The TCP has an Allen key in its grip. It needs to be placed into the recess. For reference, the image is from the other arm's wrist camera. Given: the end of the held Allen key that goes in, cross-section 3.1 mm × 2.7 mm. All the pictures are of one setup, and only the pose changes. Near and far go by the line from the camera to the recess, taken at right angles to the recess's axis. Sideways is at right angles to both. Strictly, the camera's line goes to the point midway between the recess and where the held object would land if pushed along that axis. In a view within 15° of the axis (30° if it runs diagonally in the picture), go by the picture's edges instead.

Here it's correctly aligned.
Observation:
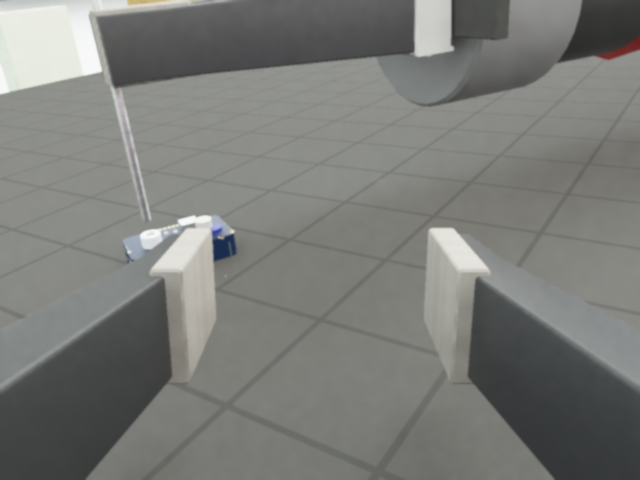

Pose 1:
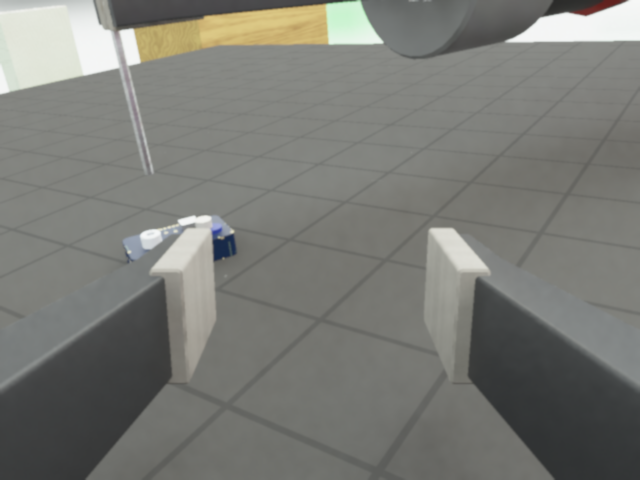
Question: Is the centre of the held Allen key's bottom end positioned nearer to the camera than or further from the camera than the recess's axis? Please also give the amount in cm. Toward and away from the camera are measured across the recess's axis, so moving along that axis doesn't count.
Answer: further, 0.1 cm
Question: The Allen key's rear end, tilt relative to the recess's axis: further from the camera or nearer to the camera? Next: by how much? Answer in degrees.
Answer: nearer, 2°
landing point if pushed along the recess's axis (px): (162, 230)

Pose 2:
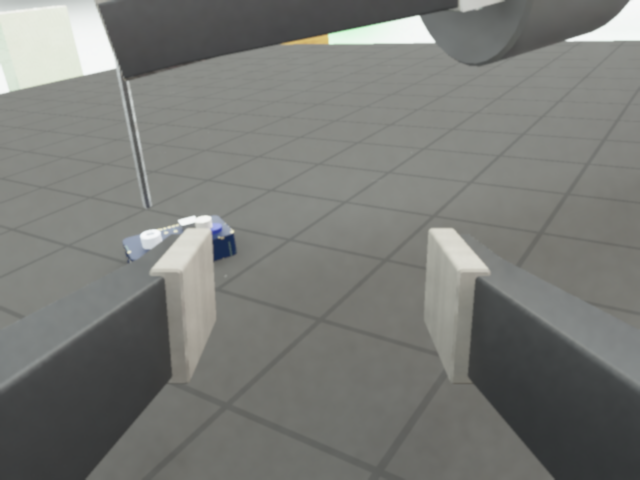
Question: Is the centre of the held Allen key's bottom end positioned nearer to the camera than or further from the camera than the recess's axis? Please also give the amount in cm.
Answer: 0.0 cm
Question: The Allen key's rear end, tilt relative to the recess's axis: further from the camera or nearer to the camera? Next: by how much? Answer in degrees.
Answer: nearer, 14°
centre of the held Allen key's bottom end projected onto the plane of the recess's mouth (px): (153, 232)

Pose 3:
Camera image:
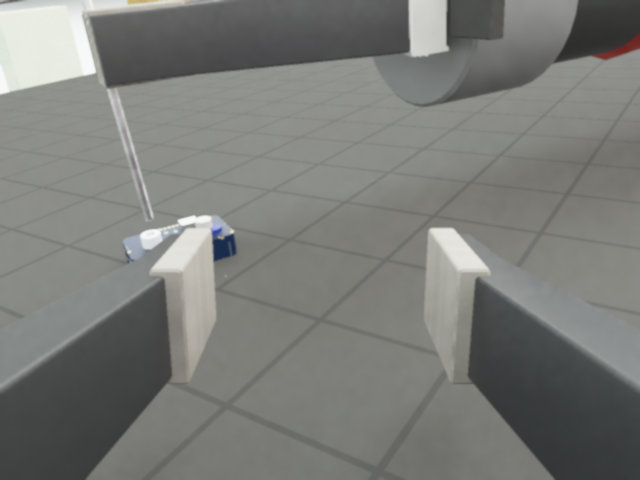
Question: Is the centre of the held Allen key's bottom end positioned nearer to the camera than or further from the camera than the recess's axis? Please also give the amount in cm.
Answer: 0.0 cm
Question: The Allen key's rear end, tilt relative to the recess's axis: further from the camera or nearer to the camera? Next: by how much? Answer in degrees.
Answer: 0°
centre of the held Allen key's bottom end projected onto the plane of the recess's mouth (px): (152, 233)

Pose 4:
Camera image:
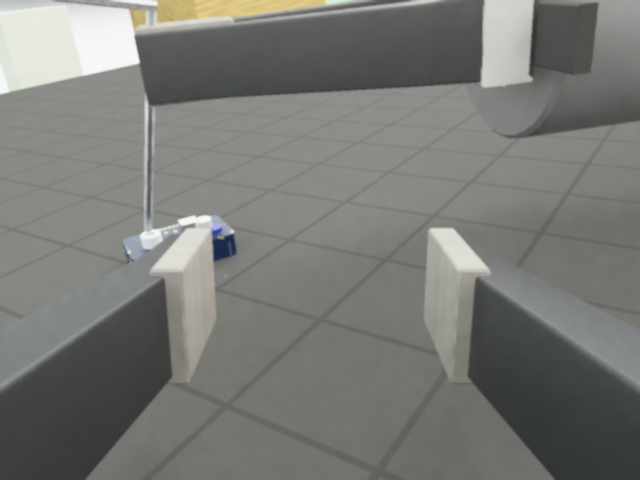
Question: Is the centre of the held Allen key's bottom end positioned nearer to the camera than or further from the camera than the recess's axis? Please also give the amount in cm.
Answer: further, 0.2 cm
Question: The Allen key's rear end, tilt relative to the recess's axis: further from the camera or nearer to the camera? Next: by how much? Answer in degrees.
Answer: nearer, 9°
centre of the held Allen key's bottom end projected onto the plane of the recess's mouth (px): (148, 232)

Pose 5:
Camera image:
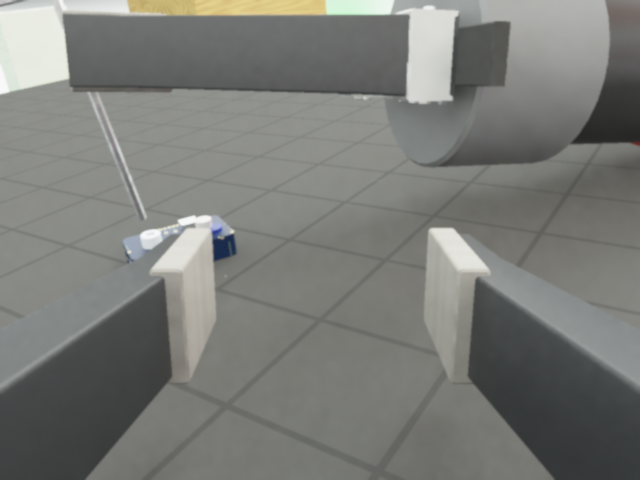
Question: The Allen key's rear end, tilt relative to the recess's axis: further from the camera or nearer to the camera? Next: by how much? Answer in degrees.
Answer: nearer, 3°
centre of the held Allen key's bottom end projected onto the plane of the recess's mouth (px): (146, 234)

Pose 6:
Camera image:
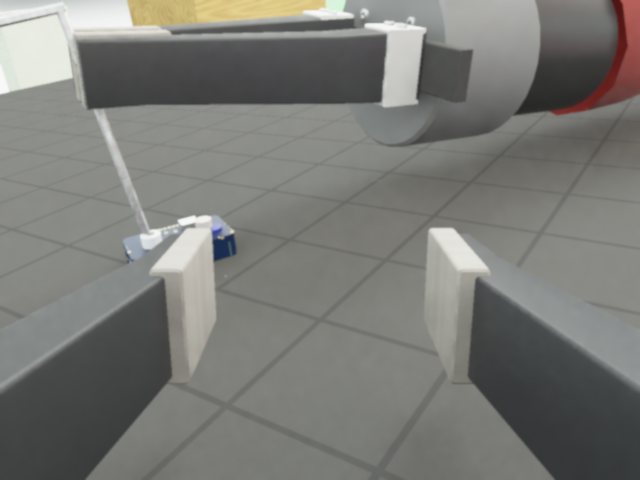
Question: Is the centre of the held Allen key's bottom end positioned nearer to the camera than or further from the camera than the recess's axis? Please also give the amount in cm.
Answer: 0.0 cm
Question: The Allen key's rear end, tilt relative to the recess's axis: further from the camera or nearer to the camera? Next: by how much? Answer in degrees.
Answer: further, 4°
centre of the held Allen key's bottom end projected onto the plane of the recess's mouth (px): (146, 234)

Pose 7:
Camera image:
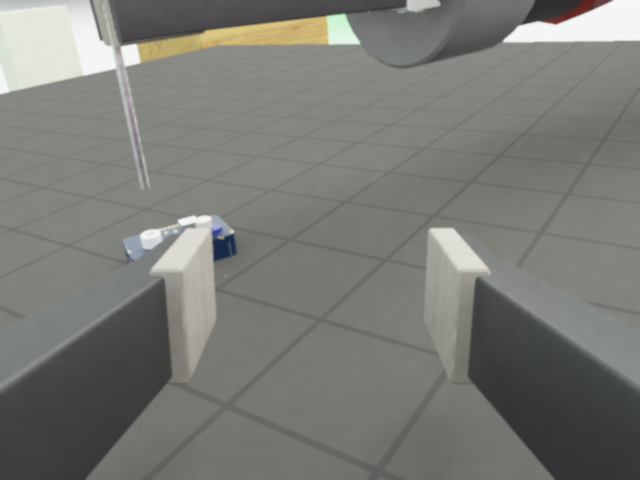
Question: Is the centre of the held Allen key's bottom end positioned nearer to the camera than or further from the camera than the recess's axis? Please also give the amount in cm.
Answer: 0.0 cm
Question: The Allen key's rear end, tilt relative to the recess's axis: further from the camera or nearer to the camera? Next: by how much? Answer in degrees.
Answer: nearer, 1°
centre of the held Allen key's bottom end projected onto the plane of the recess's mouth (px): (155, 232)
